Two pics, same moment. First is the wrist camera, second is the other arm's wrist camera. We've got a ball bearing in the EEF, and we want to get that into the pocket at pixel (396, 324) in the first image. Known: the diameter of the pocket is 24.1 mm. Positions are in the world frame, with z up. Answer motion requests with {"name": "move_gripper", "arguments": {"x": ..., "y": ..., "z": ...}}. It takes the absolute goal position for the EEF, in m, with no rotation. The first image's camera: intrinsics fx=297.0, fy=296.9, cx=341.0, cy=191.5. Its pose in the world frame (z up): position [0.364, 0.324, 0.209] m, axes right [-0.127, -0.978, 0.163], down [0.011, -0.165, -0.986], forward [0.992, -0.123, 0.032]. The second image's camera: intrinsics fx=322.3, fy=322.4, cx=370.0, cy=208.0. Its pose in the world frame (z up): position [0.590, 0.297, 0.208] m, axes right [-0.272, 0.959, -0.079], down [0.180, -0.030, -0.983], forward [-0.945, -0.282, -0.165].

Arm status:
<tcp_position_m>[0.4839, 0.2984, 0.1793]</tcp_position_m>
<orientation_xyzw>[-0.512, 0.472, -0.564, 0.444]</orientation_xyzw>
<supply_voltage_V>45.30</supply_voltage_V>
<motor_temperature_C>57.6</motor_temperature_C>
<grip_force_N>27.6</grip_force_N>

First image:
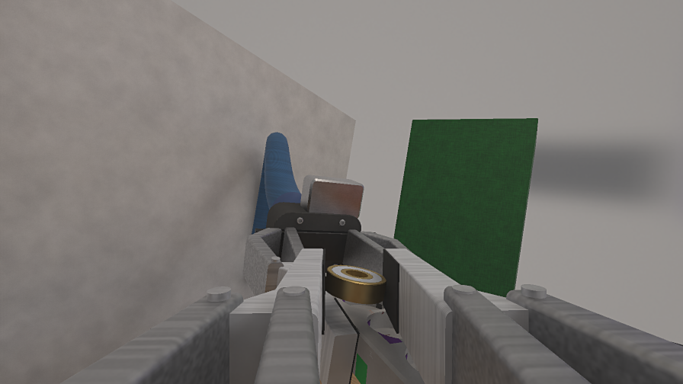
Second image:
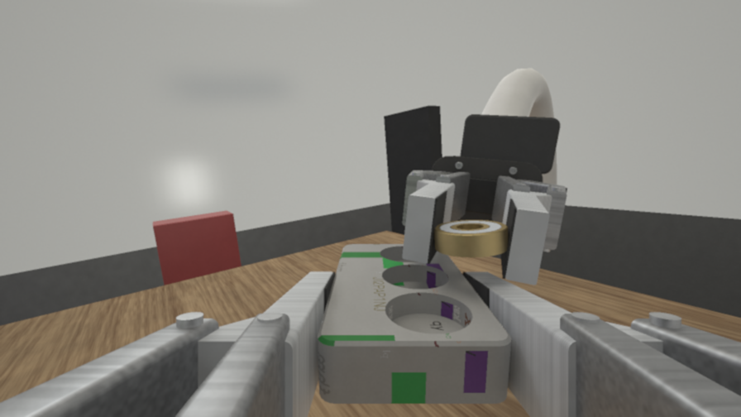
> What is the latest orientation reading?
[-0.512, 0.472, -0.564, 0.444]
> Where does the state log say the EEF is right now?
[0.4839, 0.2984, 0.1793]
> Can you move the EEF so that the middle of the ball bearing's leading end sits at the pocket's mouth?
{"name": "move_gripper", "arguments": {"x": 0.4844, "y": 0.2789, "z": 0.1687}}
